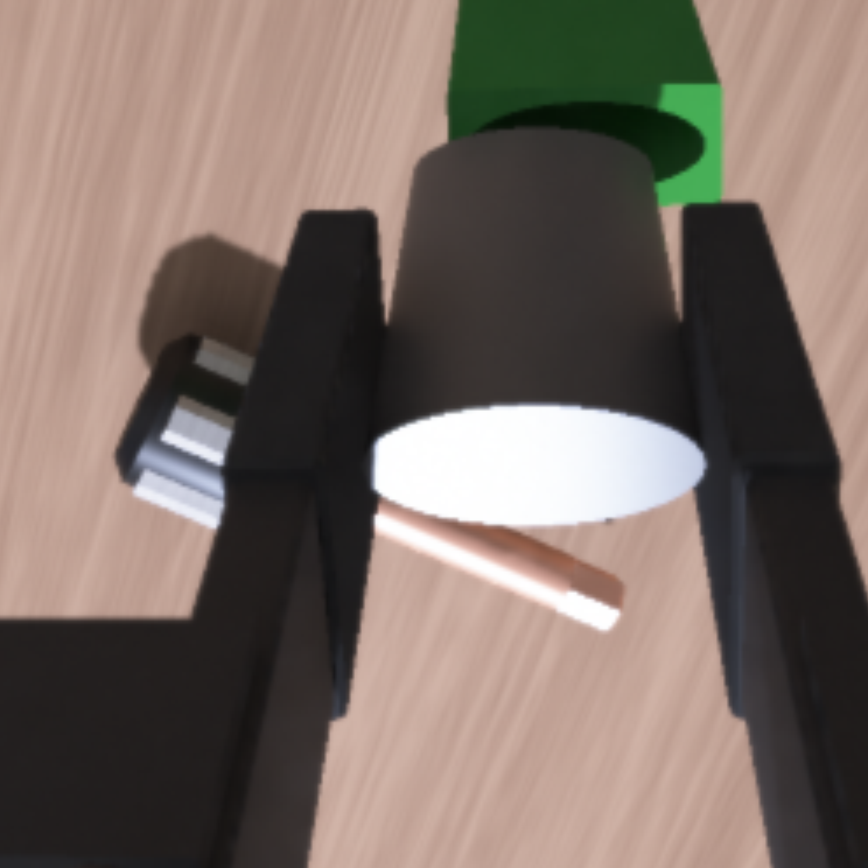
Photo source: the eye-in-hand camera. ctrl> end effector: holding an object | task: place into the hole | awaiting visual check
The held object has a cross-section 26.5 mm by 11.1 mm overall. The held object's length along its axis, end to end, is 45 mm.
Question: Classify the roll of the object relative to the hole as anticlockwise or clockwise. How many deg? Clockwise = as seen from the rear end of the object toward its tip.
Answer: 0°
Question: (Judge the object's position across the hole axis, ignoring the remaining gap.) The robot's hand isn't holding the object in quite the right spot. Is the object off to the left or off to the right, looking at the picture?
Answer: It's off to the left.
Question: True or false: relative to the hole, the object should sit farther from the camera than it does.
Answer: False
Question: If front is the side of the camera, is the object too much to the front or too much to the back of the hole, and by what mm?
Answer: Too much to the back, 1.1 mm.
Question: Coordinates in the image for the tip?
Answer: [532, 172]
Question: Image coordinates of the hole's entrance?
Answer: [585, 147]
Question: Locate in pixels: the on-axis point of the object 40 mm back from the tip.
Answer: [532, 420]
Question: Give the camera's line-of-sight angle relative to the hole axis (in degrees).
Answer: 28°
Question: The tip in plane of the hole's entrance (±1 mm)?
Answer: No
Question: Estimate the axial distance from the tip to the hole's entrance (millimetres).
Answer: 3.1 mm
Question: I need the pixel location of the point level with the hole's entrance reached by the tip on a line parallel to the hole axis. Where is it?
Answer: [532, 159]
